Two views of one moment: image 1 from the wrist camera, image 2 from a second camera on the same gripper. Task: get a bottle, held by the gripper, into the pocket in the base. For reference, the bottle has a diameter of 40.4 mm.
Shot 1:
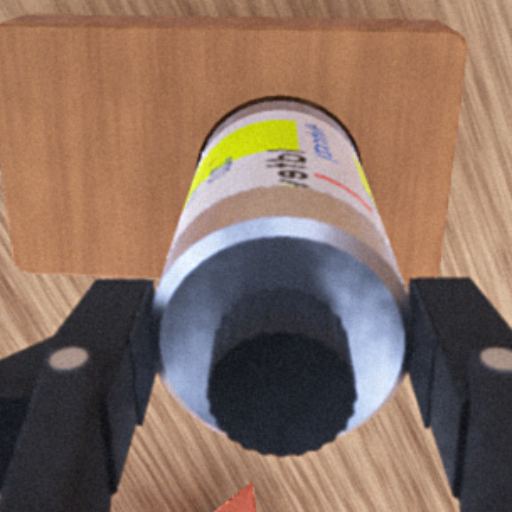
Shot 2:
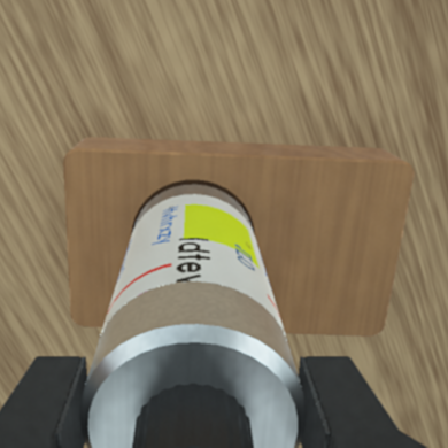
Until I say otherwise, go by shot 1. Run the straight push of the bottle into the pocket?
Yes. It's lined up and straight, so guide it straight in.
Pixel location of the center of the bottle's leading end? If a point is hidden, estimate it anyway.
(278, 177)
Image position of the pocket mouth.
(278, 177)
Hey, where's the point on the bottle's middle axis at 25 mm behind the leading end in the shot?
(279, 214)
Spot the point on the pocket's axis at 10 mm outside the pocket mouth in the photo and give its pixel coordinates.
(278, 191)
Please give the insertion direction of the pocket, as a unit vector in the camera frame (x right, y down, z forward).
[0.05, -0.37, 0.93]
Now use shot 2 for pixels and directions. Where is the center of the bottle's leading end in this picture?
(192, 238)
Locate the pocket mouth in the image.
(193, 238)
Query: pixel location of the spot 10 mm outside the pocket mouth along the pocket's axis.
(193, 251)
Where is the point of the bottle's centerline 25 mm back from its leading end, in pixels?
(192, 275)
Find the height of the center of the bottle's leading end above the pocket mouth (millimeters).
0
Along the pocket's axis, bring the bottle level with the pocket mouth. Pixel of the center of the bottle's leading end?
(192, 238)
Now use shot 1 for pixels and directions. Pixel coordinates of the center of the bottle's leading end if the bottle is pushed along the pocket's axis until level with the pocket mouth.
(278, 177)
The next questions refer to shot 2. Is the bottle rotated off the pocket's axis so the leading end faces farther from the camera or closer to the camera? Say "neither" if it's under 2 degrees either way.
neither
